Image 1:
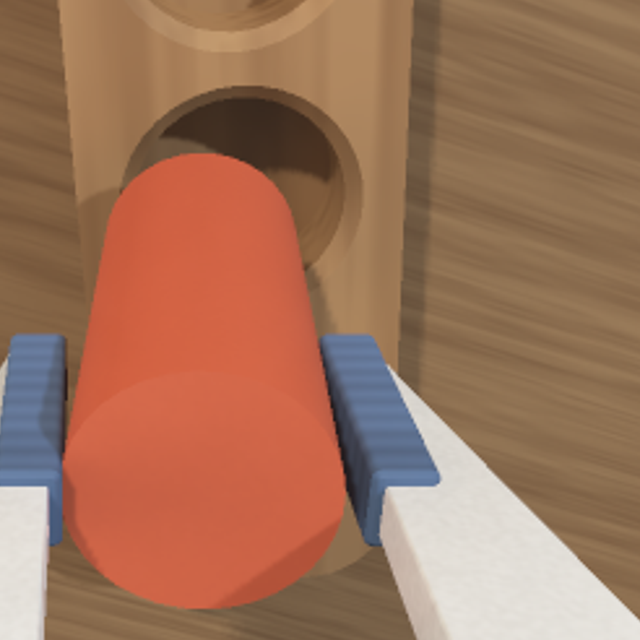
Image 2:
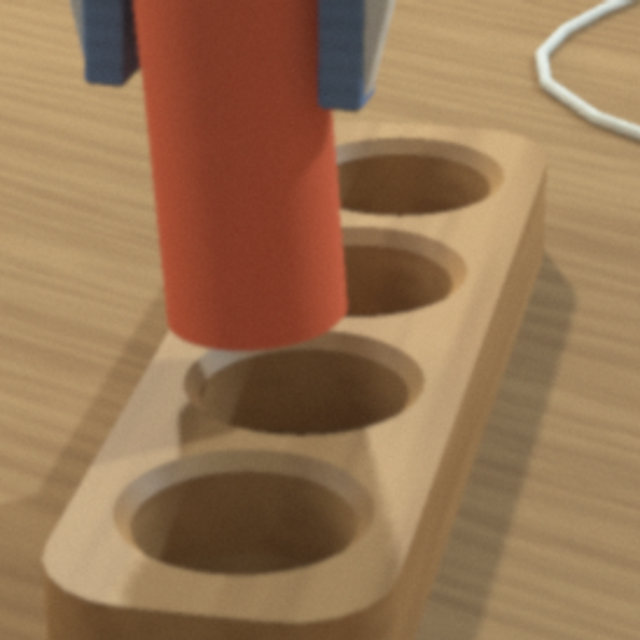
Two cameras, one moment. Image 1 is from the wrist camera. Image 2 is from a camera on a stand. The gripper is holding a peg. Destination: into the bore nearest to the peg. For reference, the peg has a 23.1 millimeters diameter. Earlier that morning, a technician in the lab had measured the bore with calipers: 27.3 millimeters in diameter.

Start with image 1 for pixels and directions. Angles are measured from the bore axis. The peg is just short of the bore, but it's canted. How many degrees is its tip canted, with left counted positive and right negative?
-4°
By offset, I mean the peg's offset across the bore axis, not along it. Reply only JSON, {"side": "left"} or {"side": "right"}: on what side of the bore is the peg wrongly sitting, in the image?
{"side": "left"}
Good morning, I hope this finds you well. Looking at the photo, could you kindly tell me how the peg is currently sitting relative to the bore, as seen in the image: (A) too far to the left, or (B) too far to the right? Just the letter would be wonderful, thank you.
A
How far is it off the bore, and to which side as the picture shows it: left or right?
5.9 mm to the left
